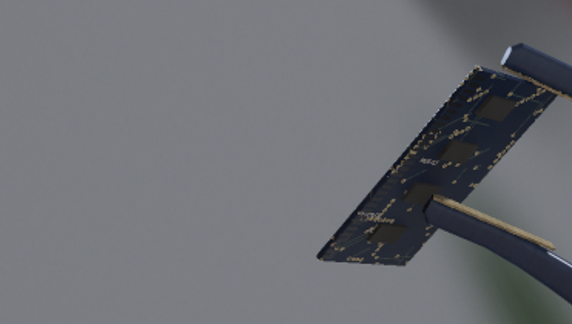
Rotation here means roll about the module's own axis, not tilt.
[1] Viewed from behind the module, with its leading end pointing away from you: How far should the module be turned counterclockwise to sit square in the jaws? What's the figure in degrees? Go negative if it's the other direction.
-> -15
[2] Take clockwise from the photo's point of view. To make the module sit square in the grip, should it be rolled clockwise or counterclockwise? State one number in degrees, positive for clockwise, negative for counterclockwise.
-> -15
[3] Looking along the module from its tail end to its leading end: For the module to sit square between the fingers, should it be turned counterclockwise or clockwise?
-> clockwise
